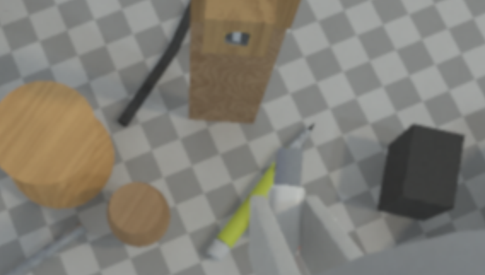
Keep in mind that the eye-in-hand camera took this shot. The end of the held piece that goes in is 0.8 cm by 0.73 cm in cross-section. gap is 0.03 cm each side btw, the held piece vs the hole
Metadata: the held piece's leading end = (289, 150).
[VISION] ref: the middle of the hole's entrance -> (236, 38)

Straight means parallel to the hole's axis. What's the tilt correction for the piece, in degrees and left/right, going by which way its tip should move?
2° left
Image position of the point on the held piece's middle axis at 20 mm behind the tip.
(283, 216)
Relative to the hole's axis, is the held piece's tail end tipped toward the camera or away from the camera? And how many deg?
Away, 2°
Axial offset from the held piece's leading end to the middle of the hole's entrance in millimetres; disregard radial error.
37 mm
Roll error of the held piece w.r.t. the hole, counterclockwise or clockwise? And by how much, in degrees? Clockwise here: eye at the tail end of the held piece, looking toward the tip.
Unclear from this view: somewhere between 7° clockwise and 23° counterclockwise. A closer look or another angle would help.
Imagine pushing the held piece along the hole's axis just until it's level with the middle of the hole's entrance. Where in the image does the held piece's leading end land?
(293, 35)
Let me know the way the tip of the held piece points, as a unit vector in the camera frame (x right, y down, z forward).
[0.10, -0.99, 0.12]
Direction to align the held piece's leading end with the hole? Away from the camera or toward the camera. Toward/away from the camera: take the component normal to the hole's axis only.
Away
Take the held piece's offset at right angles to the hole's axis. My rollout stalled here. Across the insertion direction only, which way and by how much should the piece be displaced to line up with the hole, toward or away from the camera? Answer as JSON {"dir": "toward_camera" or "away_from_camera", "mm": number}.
{"dir": "away_from_camera", "mm": 3}
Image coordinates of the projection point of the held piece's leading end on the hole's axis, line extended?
(230, 151)
